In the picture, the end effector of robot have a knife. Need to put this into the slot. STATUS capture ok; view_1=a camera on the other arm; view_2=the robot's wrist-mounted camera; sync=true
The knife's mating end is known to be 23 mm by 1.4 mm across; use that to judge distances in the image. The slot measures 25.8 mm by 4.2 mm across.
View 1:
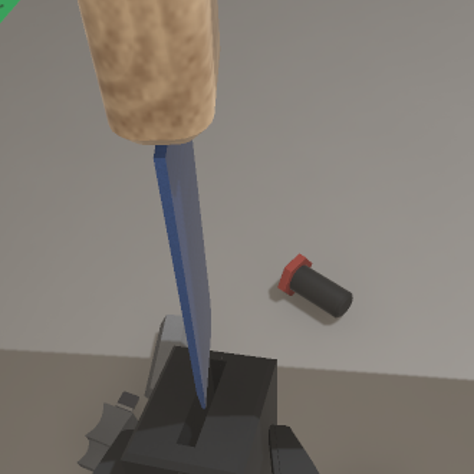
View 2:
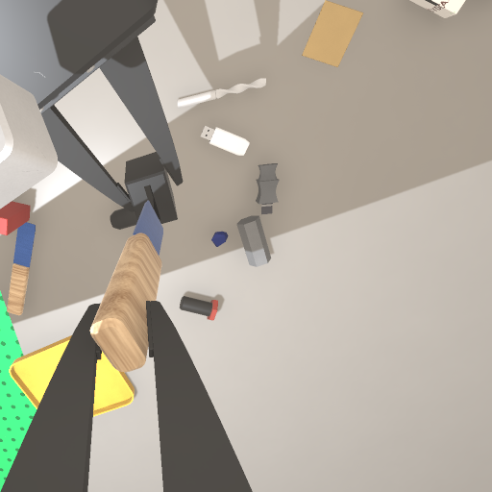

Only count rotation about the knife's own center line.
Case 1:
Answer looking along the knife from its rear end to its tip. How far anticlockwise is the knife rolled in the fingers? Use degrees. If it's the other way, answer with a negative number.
26
